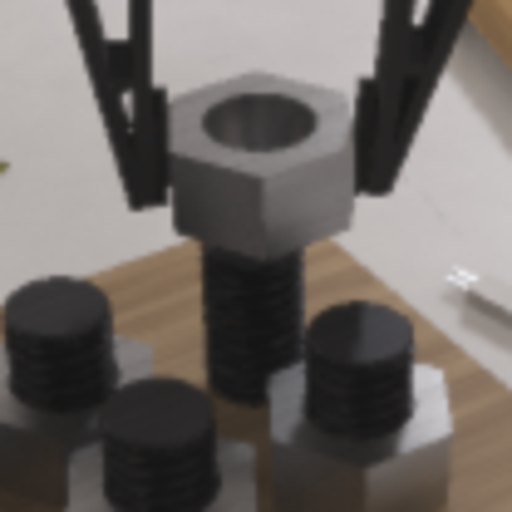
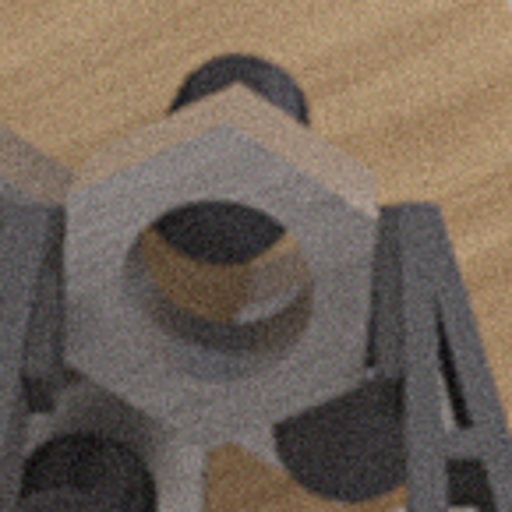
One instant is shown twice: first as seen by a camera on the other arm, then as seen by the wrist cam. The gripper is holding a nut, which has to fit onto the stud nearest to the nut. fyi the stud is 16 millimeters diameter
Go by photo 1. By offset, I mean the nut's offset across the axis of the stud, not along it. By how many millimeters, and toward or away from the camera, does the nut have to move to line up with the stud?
2.4 mm away from the camera.

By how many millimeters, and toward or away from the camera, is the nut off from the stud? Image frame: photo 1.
2.4 mm toward the camera.

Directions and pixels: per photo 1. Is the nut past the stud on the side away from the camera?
No

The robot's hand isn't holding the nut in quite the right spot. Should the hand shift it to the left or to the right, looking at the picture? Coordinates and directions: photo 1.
It should shift it to the left.

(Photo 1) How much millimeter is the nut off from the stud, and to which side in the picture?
1.6 mm to the right
